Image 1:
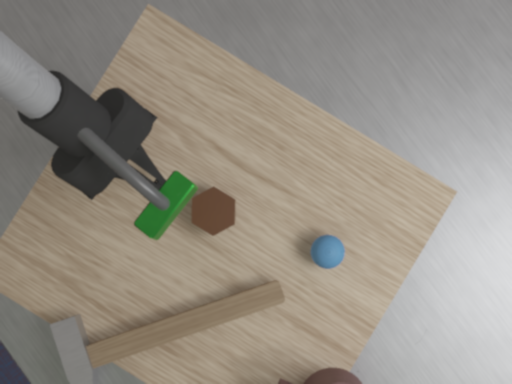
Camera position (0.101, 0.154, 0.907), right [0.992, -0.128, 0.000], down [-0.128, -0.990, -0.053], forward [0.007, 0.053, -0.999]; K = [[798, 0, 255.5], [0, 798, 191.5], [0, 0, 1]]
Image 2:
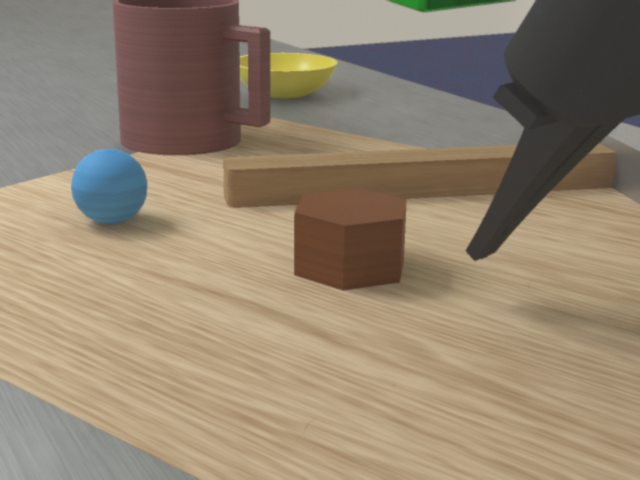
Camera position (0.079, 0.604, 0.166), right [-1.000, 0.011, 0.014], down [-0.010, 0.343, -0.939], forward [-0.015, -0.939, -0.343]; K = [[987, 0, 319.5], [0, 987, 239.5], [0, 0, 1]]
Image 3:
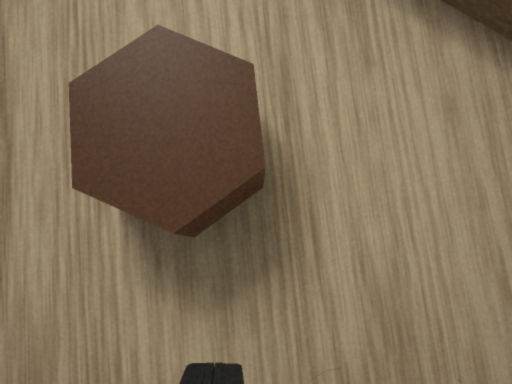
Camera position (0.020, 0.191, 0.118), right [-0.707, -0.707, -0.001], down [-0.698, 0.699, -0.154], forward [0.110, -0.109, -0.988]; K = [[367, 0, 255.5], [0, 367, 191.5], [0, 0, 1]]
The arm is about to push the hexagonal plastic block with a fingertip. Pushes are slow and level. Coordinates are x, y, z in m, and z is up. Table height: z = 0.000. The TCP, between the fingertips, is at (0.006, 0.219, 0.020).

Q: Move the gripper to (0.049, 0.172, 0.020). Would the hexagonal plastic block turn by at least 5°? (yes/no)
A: yes
